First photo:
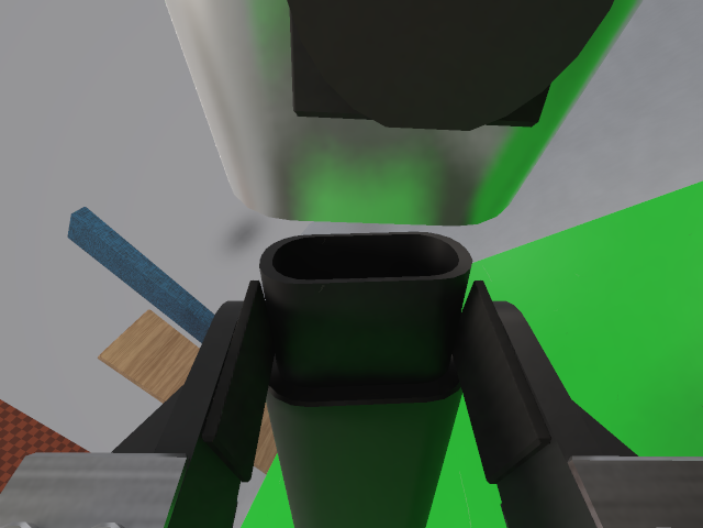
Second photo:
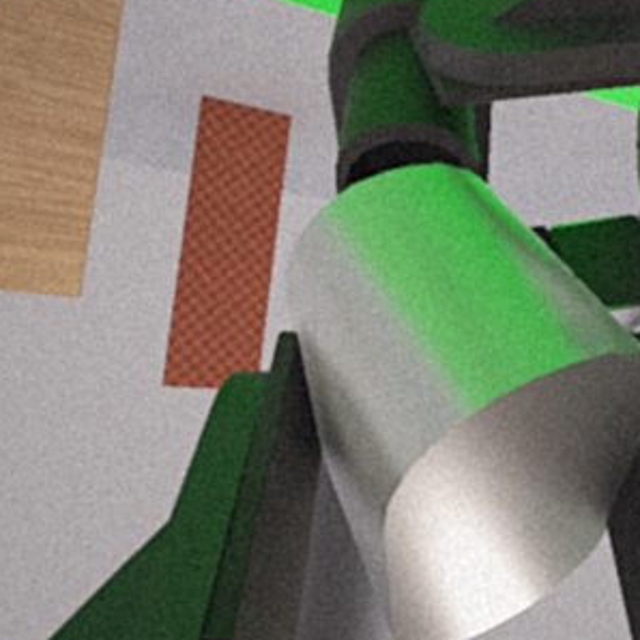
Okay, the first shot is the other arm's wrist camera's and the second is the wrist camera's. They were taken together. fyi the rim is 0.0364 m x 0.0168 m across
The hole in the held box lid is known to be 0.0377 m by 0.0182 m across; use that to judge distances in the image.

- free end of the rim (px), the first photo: [365, 254]
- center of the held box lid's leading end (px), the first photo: [371, 167]
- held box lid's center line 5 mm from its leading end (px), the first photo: [374, 139]
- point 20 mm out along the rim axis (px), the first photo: [367, 132]
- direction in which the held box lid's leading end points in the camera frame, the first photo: [-0.03, 0.57, 0.82]
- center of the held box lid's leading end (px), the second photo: [401, 334]
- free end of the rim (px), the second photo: [411, 248]
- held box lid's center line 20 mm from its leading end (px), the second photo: [490, 487]
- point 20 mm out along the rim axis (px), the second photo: [409, 377]
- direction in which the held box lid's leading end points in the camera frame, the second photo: [-0.42, -0.62, 0.66]
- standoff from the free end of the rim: 14.8 mm
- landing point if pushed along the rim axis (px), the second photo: [404, 244]
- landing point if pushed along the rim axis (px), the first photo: [368, 251]
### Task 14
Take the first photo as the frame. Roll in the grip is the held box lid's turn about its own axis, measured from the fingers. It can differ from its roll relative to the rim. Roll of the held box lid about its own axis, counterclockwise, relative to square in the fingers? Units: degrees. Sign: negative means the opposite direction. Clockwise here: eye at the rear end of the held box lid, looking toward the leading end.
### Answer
0
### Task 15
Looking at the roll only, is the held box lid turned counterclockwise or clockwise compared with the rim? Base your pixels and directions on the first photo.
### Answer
clockwise
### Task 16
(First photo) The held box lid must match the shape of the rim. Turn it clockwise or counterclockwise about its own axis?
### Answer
counterclockwise
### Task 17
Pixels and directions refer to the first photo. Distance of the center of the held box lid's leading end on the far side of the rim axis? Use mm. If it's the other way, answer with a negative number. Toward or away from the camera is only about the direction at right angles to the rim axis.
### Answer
+1.0
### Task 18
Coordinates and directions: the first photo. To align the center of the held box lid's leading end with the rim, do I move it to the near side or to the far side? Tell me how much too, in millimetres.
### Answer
near side, 1.0 mm
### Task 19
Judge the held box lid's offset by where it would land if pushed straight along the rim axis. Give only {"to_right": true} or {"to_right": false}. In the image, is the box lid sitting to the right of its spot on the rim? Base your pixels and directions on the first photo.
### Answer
{"to_right": true}
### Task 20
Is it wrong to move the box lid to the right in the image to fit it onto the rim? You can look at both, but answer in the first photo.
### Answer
Yes
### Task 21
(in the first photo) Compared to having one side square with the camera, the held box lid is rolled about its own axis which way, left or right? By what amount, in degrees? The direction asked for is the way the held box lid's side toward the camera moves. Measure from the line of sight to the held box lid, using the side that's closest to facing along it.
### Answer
right, 6 degrees
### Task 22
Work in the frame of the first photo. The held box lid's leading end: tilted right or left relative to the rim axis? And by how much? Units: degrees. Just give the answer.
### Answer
left, 4 degrees
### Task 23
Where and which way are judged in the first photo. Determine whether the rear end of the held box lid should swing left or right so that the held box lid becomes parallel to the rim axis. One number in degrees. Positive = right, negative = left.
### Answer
-4
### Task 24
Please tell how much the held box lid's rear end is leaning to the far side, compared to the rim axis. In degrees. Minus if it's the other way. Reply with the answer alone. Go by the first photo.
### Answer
-25
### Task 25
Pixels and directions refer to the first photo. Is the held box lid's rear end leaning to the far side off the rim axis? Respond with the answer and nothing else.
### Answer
no
